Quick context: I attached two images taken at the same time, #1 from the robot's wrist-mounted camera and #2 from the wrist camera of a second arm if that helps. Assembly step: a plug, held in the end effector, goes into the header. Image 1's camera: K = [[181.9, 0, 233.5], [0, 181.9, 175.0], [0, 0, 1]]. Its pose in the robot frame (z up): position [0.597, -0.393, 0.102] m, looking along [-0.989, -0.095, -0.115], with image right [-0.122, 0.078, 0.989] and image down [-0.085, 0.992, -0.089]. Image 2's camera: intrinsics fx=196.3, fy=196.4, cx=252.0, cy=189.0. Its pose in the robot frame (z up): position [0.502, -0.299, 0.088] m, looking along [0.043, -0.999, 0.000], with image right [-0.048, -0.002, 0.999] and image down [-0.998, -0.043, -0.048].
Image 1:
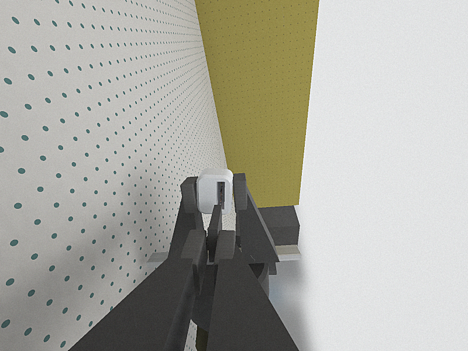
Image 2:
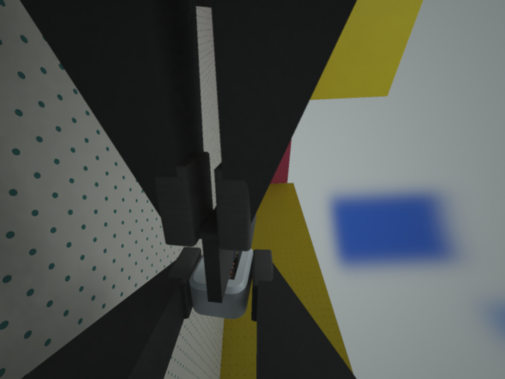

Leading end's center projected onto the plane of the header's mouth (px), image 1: (219, 214)
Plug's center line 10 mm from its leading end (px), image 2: (221, 259)
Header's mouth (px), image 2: (233, 261)
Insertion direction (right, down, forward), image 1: [0.02, -0.33, 0.94]
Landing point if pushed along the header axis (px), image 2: (222, 287)
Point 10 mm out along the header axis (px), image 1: (219, 202)
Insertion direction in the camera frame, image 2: [-0.01, 0.93, 0.38]
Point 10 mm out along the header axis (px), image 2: (233, 243)
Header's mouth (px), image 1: (220, 195)
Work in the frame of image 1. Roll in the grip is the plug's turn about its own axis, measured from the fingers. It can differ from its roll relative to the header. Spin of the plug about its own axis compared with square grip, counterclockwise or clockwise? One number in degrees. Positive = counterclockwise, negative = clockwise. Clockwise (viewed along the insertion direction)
0
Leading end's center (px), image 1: (218, 217)
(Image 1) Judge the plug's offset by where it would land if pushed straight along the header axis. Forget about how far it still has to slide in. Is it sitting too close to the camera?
No
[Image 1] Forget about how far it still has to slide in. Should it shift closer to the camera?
Yes
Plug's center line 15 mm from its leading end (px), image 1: (216, 230)
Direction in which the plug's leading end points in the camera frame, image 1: [0.02, -0.33, 0.94]
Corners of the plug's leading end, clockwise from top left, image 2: (222, 260), (233, 261), (222, 303), (207, 302)
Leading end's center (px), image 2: (222, 279)
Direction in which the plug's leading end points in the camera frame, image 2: [-0.01, 0.93, 0.38]
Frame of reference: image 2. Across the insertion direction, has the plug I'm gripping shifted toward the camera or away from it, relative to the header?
It has shifted toward the camera.
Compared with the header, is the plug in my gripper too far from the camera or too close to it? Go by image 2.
It's too close to the camera.
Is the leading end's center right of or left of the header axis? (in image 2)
Left
